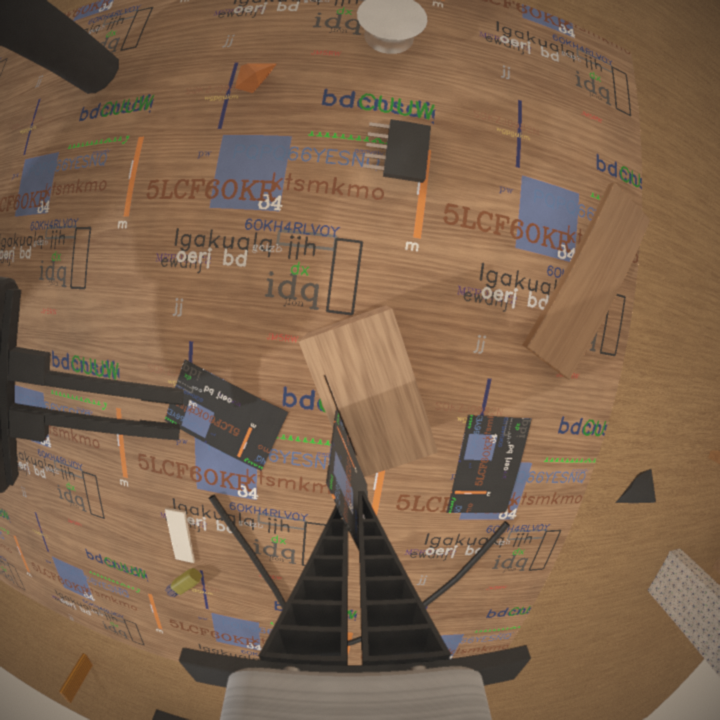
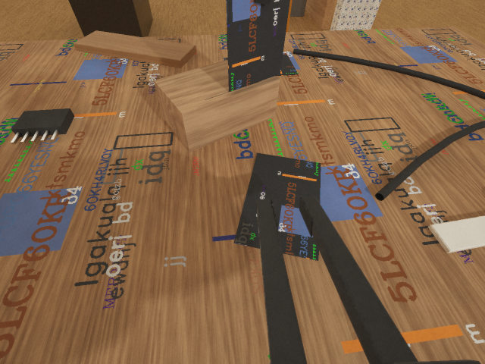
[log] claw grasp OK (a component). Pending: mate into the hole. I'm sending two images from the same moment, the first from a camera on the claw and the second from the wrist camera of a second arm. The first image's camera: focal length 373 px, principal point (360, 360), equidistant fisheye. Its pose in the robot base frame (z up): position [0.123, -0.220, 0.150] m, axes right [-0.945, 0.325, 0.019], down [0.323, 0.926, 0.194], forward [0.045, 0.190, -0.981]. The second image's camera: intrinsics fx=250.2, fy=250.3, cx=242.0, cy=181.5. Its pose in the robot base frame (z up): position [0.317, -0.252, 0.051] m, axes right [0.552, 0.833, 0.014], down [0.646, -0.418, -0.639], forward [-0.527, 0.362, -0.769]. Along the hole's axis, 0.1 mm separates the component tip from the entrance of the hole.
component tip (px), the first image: (351, 448)
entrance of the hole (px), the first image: (340, 417)
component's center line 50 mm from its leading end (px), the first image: (351, 490)
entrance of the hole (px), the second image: (234, 89)
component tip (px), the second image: (255, 82)
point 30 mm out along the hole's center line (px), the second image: (233, 51)
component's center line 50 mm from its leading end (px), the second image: (259, 15)
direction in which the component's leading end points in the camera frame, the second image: [-0.01, 0.64, 0.77]
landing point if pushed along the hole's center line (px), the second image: (255, 82)
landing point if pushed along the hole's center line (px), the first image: (351, 448)
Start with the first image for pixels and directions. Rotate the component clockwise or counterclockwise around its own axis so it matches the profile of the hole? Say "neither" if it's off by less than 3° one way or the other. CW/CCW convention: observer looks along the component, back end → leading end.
neither
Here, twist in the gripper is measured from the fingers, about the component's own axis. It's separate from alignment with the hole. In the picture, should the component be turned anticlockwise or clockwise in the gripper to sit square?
clockwise
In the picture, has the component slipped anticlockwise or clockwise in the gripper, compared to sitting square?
anticlockwise
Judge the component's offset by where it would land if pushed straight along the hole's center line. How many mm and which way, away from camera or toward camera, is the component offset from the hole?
20.2 mm away from the camera.
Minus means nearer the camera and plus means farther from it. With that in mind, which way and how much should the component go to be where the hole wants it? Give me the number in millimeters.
-20.2 mm
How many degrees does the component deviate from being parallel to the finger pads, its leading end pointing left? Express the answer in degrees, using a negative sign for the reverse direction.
0
